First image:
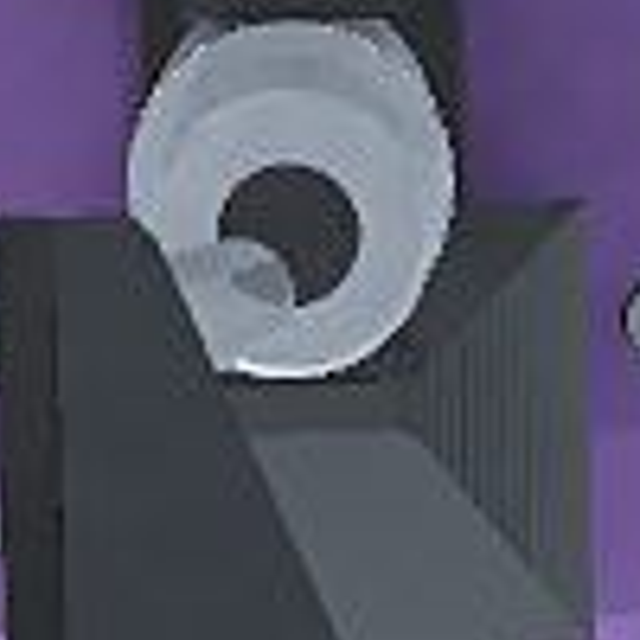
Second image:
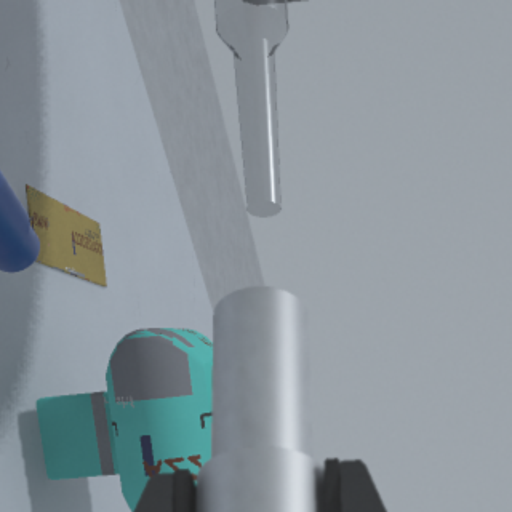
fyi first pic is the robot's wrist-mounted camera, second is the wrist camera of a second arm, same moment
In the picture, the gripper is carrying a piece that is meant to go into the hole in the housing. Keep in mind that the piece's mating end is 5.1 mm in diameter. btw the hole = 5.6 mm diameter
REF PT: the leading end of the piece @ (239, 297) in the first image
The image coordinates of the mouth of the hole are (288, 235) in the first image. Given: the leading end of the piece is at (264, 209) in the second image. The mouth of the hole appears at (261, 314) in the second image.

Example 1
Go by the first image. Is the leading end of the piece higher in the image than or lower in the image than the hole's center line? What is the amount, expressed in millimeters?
0.8 mm lower
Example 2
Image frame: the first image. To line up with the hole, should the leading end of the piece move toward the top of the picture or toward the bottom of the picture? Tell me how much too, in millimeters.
0.8 mm up
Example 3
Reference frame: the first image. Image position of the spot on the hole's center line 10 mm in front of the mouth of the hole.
(287, 262)
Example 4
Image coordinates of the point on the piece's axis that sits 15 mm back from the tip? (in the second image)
(256, 94)
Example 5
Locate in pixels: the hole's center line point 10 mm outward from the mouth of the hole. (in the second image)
(260, 247)
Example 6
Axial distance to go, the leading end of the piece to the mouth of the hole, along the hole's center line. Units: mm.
14.3 mm
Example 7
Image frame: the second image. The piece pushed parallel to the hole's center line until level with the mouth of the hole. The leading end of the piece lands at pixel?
(265, 305)
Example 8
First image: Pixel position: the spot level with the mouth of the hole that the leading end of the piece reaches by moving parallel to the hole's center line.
(244, 255)
